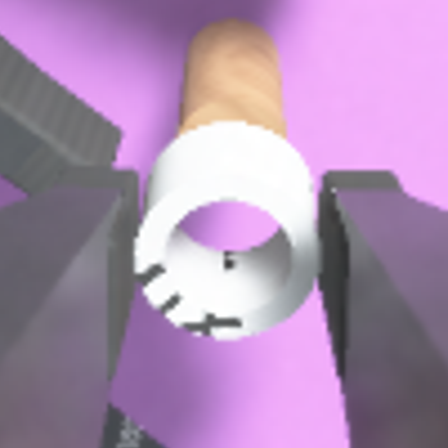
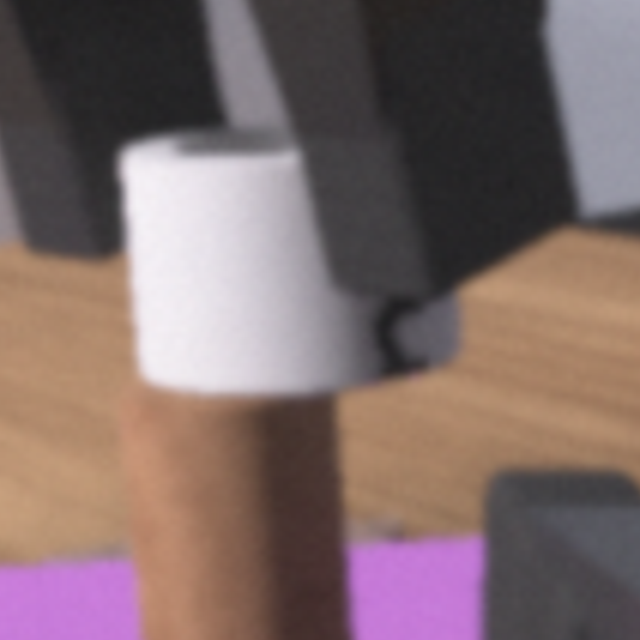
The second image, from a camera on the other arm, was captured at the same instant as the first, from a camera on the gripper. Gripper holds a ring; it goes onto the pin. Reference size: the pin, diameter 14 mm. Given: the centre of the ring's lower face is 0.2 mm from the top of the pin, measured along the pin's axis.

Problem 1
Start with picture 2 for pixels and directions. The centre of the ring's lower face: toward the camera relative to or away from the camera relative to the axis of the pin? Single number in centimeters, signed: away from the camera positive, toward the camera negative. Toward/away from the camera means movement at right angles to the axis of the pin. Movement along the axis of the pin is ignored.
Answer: 0.42
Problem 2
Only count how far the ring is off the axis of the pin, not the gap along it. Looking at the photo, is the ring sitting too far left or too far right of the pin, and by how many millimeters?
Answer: Too far right, 5.0 mm
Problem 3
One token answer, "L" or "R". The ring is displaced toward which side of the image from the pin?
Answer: R
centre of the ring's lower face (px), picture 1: (229, 199)
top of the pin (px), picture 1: (231, 151)
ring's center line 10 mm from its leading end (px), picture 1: (228, 238)
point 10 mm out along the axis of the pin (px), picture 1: (231, 188)
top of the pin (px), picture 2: (226, 382)
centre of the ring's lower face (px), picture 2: (301, 360)
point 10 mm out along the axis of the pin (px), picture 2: (214, 229)
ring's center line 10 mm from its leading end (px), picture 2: (290, 210)
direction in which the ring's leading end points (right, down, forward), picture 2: [0.08, 0.99, 0.15]
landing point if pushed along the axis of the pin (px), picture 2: (301, 362)
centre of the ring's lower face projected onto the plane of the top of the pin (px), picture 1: (229, 198)
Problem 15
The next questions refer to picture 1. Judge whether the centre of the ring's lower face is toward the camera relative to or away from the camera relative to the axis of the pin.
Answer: away
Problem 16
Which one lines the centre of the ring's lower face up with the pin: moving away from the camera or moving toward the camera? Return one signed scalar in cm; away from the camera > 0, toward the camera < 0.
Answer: -0.65
